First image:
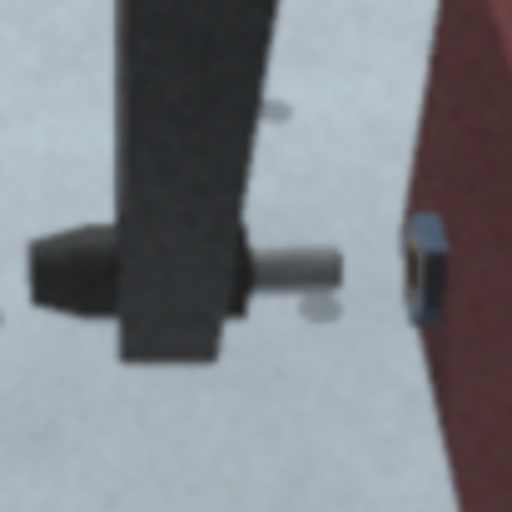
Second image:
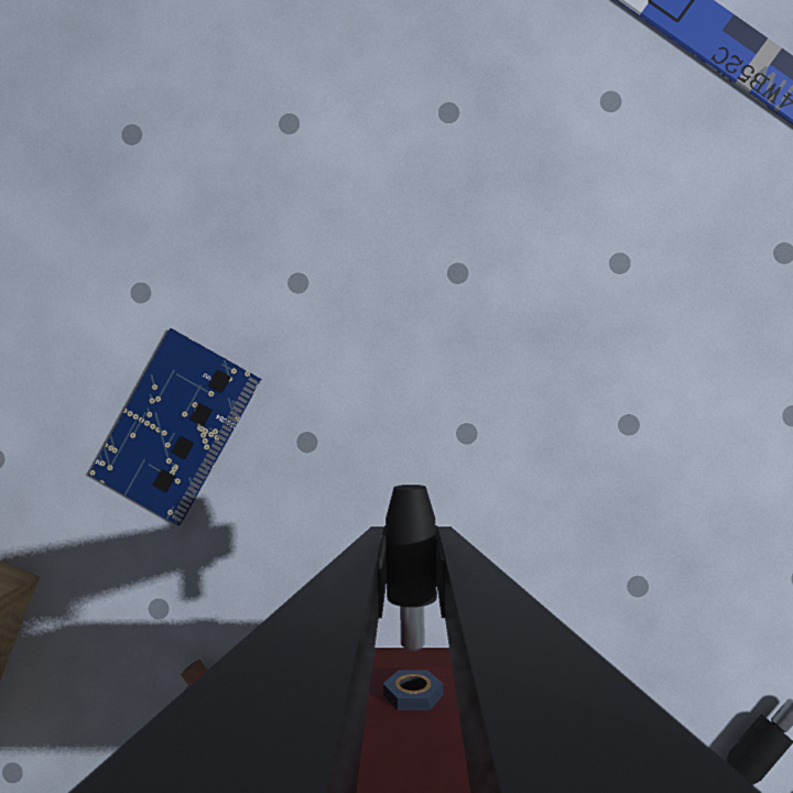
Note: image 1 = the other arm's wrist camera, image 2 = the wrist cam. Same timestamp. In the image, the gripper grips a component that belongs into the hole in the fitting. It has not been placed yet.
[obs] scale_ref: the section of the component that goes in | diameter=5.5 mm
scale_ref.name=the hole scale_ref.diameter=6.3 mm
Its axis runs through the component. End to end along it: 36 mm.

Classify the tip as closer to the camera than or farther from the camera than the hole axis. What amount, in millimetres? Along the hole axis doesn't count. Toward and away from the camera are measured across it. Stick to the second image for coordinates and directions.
0.0 mm
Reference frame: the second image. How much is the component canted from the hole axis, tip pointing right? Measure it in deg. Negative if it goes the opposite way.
0
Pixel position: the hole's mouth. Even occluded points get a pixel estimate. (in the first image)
(412, 271)
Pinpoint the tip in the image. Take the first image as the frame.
(341, 270)
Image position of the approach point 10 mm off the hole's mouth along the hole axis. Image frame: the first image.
(325, 271)
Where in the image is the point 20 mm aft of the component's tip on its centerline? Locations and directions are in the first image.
(166, 272)
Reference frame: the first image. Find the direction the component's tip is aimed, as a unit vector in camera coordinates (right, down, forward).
[1.00, -0.01, 0.02]
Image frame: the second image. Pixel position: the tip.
(412, 646)
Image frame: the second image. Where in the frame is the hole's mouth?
(413, 683)
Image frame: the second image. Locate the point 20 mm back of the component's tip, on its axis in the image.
(411, 557)
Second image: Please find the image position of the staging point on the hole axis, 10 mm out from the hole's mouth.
(412, 638)
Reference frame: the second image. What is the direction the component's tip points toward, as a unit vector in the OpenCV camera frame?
[0.02, 1.00, 0.00]
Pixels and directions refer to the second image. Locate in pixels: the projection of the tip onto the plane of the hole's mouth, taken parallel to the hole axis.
(413, 683)
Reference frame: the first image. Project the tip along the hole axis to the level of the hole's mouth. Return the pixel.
(412, 270)
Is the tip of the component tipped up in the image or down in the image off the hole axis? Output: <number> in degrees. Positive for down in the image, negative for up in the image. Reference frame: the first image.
0
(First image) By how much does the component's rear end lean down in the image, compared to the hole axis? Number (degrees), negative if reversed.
0
